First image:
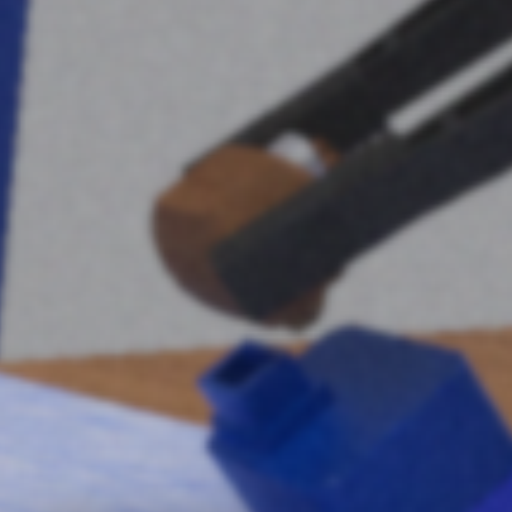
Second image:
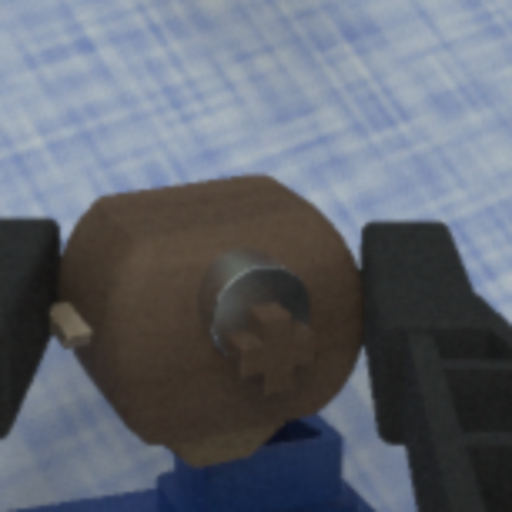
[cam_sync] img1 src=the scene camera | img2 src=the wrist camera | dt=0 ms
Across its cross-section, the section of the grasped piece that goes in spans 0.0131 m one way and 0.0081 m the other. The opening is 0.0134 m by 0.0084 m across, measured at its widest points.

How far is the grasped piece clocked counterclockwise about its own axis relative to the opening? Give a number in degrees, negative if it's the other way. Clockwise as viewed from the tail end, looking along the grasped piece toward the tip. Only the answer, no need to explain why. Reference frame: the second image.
1

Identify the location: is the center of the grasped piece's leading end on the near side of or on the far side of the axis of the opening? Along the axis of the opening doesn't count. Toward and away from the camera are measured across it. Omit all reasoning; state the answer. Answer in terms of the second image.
near side

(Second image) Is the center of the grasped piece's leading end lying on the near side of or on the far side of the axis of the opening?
near side

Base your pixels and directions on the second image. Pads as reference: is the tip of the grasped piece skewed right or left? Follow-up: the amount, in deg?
right, 2 deg

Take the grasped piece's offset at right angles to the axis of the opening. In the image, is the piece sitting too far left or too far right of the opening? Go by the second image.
Left

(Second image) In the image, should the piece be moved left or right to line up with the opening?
Right

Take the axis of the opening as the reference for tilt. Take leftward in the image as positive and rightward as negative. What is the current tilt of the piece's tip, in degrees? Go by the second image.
-2°
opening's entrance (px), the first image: (241, 366)
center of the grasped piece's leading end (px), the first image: (301, 324)
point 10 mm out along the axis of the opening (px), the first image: (208, 318)
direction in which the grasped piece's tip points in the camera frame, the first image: [0.46, 0.73, 0.50]
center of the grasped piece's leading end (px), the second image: (215, 454)
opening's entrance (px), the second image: (257, 429)
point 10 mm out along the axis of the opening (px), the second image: (258, 347)
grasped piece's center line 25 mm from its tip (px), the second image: (206, 231)
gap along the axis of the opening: 2.3 mm
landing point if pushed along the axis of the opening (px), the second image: (215, 474)
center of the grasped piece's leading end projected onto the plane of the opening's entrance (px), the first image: (308, 336)
